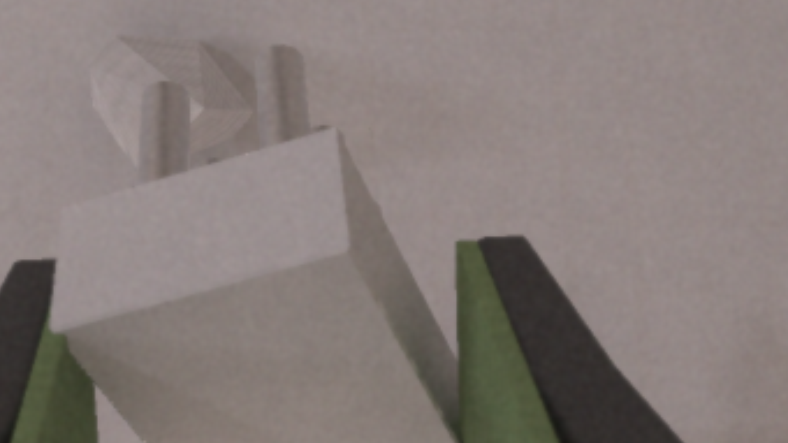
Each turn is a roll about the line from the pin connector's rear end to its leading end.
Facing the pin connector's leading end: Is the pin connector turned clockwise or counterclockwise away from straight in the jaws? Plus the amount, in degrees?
19° clockwise
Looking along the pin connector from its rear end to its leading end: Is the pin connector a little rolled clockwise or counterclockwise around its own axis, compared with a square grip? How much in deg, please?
19° counterclockwise
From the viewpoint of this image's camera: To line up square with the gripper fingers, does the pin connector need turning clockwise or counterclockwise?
clockwise
